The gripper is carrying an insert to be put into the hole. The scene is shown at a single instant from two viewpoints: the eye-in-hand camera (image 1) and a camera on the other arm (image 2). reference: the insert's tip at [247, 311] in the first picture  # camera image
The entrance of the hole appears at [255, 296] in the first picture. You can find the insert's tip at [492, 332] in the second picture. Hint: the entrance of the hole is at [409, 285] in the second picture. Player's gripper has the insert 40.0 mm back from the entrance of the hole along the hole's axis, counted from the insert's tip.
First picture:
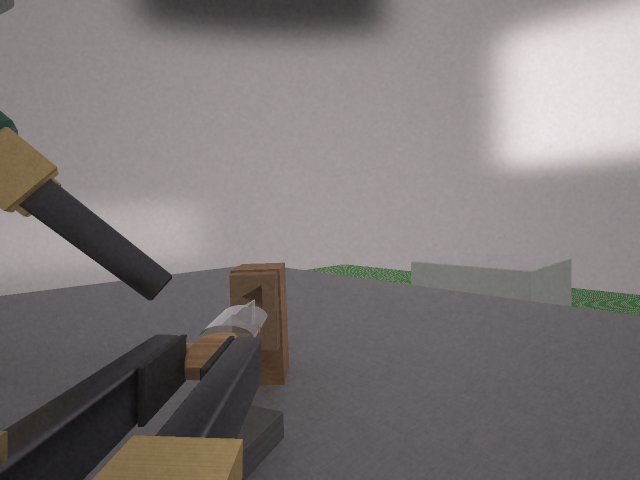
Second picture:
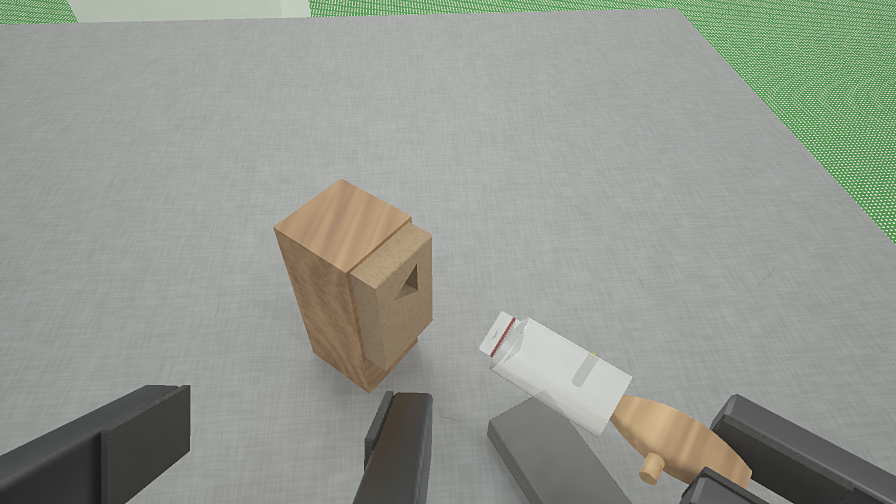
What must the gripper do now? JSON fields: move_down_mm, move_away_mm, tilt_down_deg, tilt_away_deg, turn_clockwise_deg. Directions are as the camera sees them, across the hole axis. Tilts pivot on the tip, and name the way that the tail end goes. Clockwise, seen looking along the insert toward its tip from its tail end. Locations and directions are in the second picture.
{"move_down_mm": 1.0, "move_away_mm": -2.7, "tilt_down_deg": 0, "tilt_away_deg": 0, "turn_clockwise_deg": -3}
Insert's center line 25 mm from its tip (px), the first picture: [238, 322]
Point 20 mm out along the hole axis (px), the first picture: [250, 302]
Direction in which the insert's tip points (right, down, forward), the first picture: [0.01, -0.06, 1.00]
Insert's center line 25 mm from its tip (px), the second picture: [548, 365]
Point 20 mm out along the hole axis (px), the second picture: [448, 308]
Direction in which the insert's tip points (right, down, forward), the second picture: [-0.80, -0.44, 0.39]
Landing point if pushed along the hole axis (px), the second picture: [413, 284]
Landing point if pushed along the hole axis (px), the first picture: [258, 298]

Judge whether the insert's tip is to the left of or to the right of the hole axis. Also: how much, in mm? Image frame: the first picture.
2.3 mm right

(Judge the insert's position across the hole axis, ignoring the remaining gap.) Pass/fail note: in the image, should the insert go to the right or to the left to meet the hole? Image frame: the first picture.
To the left

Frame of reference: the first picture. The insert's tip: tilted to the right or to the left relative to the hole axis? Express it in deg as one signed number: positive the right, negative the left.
0
